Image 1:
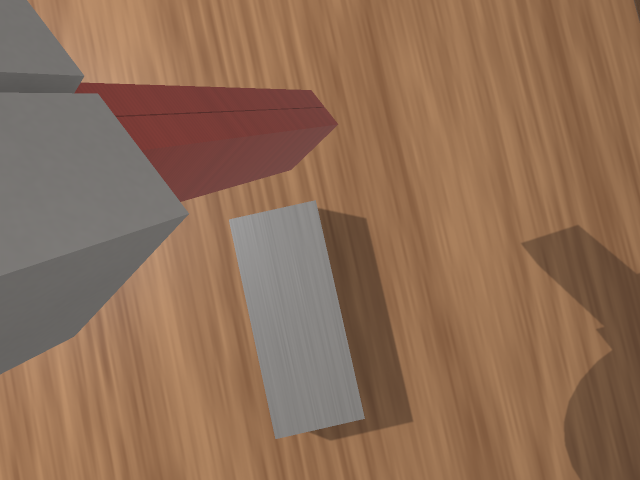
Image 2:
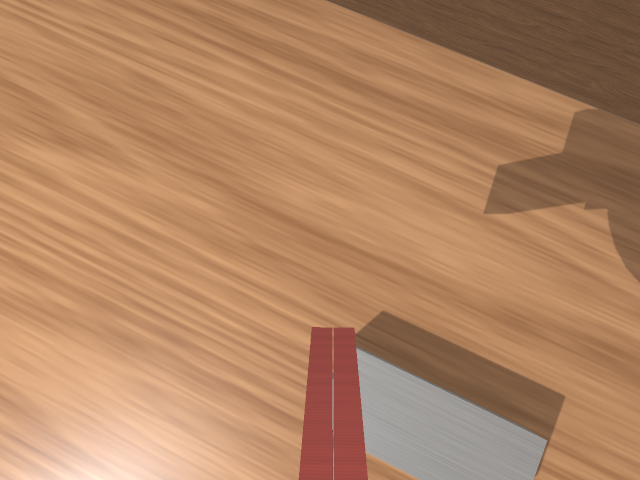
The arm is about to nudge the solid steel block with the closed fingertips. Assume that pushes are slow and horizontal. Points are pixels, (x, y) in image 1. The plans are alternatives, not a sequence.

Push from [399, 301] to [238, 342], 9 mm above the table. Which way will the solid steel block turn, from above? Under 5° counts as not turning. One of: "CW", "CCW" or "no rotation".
CW

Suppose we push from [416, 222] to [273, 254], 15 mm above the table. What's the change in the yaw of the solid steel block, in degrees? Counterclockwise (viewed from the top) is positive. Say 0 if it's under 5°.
36

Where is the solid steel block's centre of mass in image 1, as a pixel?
[297, 315]

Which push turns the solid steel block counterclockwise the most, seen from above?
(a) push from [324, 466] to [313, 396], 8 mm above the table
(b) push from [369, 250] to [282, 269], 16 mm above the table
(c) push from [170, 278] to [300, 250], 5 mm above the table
(b)

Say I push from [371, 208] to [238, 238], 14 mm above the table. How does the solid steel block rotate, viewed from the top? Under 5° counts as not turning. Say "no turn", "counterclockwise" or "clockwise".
counterclockwise

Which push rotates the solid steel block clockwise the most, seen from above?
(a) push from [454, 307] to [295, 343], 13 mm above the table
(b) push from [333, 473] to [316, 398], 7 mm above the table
(a)
